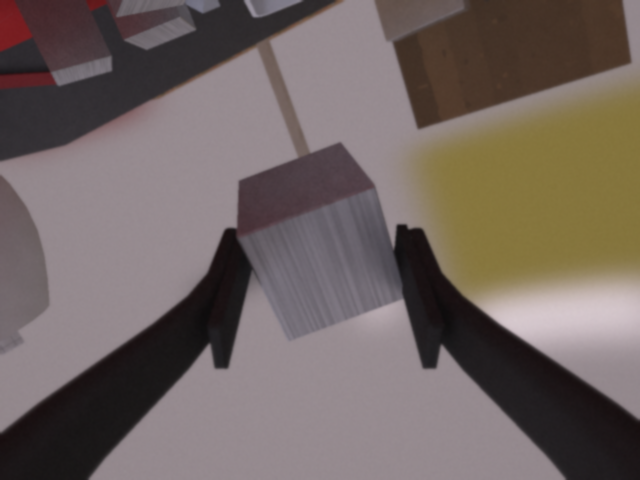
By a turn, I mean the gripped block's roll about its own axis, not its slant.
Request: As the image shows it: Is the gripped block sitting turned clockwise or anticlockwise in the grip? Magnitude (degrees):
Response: anticlockwise, 19 degrees
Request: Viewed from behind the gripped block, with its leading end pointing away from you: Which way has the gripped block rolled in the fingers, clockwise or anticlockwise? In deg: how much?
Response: anticlockwise, 19 degrees
